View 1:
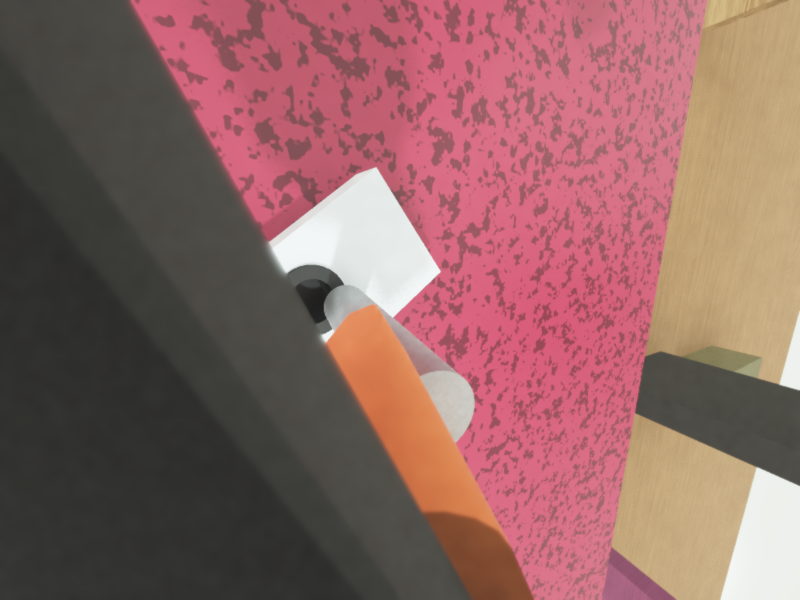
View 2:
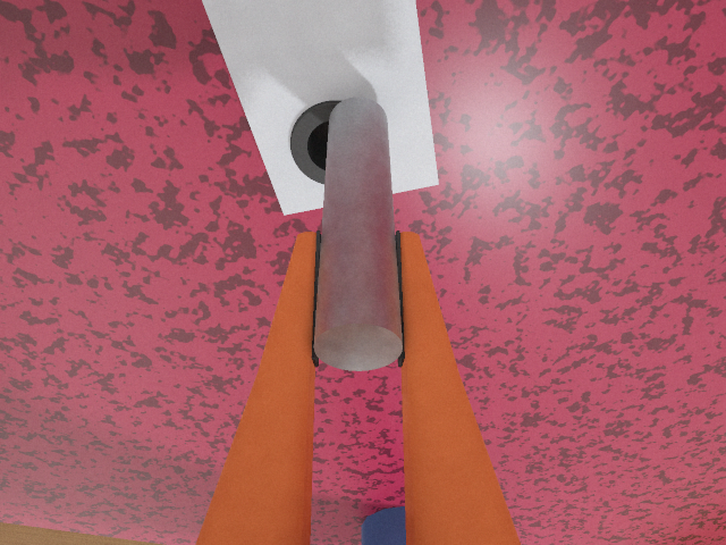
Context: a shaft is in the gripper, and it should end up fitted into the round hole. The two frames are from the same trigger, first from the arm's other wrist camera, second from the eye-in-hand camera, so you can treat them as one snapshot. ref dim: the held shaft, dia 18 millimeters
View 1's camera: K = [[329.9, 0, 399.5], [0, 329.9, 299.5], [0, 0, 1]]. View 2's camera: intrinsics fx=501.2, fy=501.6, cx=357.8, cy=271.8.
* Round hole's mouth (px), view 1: (312, 302)
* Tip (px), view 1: (346, 306)
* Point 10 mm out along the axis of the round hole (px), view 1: (319, 307)
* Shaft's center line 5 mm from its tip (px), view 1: (348, 309)
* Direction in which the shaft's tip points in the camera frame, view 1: [-0.35, -0.24, 0.91]
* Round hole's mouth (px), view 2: (335, 147)
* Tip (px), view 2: (358, 123)
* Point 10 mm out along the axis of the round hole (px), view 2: (335, 162)
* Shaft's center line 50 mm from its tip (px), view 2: (358, 240)
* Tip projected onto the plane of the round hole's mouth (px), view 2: (357, 117)
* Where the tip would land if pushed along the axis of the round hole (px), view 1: (342, 304)

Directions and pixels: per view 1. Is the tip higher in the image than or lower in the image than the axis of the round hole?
Lower

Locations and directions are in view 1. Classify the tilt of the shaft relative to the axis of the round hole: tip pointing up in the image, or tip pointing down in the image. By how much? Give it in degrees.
Up, 2°

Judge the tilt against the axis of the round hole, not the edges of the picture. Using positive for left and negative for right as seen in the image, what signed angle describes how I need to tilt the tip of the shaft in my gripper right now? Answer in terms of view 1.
8°

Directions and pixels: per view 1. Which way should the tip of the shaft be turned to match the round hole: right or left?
Left
